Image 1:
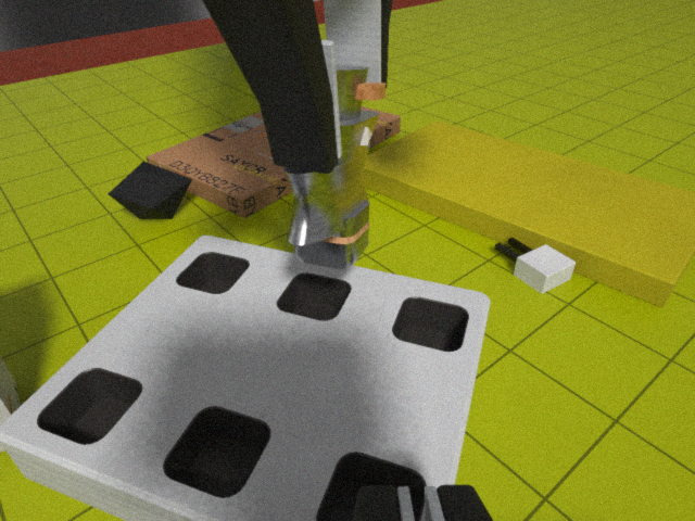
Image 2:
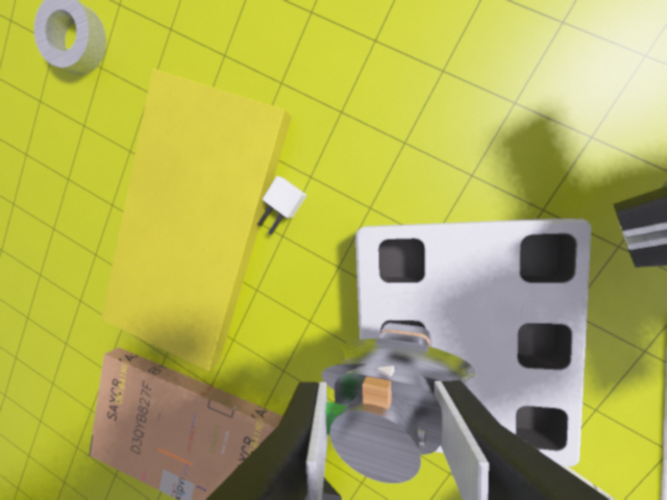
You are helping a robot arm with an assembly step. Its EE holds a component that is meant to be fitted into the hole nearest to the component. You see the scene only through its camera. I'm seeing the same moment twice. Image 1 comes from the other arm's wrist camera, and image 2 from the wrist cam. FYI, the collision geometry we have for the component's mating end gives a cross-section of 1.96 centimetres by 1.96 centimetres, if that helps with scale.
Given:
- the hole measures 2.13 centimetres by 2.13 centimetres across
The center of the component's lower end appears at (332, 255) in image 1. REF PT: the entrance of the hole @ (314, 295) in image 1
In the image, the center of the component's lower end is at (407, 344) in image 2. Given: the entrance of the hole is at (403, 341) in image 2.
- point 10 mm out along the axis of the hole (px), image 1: (313, 272)
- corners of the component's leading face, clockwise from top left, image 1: (296, 261), (318, 242), (366, 249), (347, 270)
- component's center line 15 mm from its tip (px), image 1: (331, 210)
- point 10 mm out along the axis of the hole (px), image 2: (404, 350)
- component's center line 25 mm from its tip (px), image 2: (396, 378)
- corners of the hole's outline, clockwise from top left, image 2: (381, 320), (425, 321), (425, 362), (382, 360)
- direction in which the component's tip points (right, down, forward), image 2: [0.39, -0.18, 0.90]
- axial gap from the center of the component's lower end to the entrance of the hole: 19.5 mm
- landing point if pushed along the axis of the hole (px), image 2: (405, 326)
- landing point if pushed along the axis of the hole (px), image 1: (333, 302)
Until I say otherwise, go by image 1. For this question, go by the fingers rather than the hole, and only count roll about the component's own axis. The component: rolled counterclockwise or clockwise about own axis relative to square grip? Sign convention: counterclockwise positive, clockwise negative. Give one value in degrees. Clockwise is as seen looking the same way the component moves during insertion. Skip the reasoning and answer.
+1
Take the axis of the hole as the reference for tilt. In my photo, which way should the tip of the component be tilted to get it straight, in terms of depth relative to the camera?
Away from the camera
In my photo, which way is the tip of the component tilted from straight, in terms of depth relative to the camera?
Toward the camera
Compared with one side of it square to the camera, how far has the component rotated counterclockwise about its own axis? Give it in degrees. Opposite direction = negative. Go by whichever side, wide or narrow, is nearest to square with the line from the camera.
-22
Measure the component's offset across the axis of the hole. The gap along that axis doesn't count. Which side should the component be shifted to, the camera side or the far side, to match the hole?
The far side, 4.1 mm.
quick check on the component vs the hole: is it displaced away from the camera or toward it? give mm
toward the camera, 4.1 mm
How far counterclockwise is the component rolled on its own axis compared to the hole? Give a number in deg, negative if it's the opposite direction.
-1
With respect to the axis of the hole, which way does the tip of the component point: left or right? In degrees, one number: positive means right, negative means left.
-2
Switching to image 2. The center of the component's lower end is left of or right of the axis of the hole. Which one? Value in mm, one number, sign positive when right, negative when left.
+1.8
